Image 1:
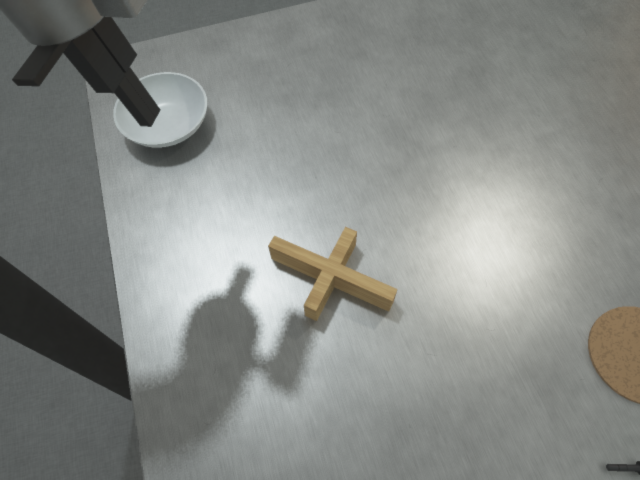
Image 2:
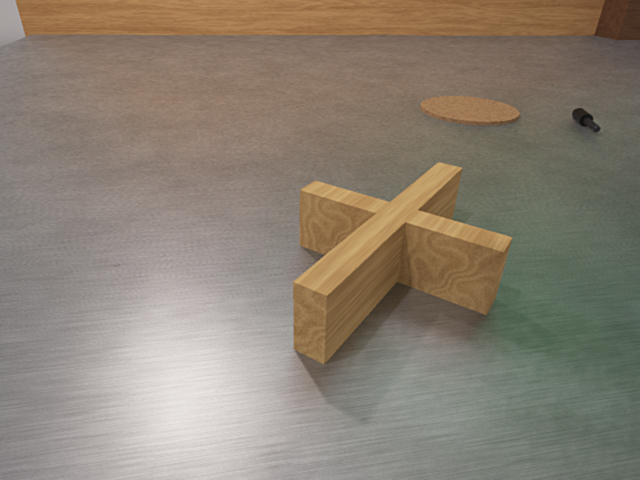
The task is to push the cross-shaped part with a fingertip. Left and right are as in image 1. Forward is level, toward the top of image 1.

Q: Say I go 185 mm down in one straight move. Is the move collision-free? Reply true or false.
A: true
